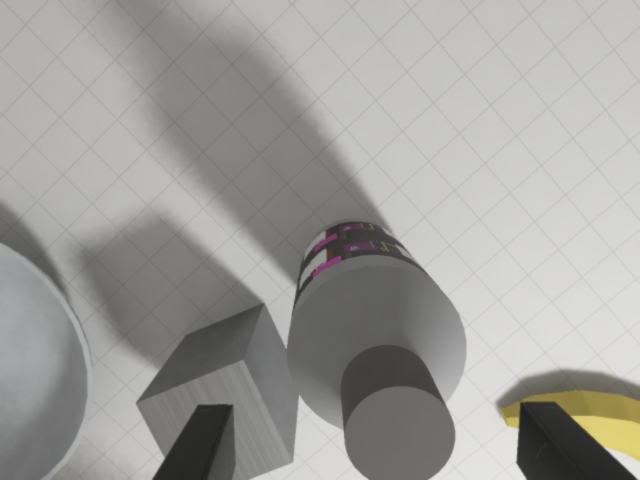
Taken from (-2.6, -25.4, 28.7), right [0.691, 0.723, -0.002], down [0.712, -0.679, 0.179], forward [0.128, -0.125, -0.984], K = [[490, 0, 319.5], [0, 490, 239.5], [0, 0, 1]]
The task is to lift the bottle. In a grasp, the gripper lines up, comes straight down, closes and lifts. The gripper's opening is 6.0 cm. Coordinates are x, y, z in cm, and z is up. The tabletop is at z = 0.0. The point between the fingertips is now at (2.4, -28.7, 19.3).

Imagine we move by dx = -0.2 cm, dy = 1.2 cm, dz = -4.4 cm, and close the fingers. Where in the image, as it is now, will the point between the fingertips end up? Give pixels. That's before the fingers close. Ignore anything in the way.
(383, 320)

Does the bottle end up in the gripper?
No
